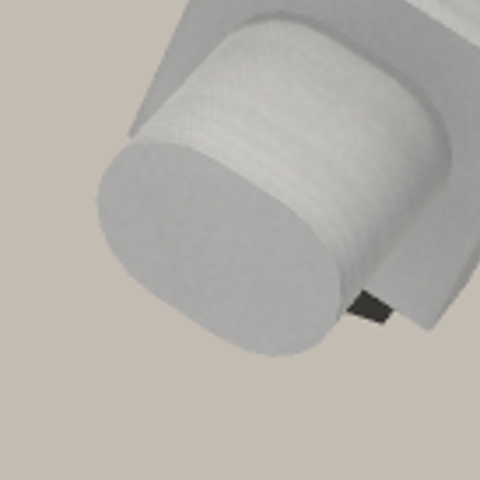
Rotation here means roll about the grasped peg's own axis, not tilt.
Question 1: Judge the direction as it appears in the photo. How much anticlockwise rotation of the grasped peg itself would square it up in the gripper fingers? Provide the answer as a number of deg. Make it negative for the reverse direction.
16
